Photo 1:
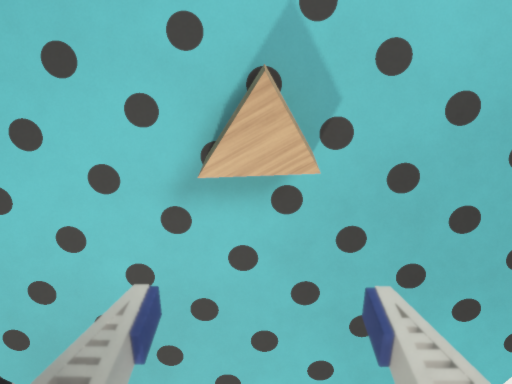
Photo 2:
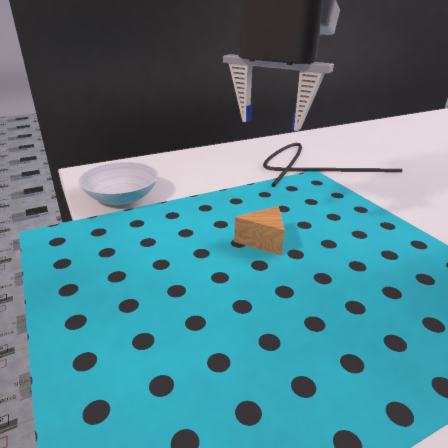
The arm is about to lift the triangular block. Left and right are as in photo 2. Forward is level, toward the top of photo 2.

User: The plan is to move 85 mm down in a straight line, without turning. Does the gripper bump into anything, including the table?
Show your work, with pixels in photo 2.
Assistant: Path of the gripper's tip: (270, 125) to (264, 205)
Height above the table: 134 mm to 49 mm
Nothing is in the way.
Answer: No.
